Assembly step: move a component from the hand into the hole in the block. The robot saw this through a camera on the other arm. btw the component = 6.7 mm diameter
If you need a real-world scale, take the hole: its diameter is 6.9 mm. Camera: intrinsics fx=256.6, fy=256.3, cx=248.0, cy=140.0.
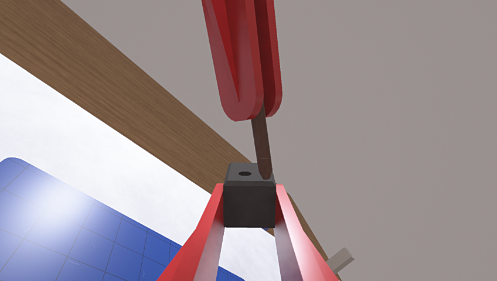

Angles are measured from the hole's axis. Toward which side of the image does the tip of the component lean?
Right
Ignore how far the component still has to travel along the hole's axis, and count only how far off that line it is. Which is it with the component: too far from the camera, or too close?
Too close to the camera, 11 mm.
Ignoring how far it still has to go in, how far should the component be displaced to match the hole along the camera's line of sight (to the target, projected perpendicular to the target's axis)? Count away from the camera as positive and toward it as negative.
+11 mm
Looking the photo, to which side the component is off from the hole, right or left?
Right
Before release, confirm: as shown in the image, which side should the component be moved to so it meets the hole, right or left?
Left
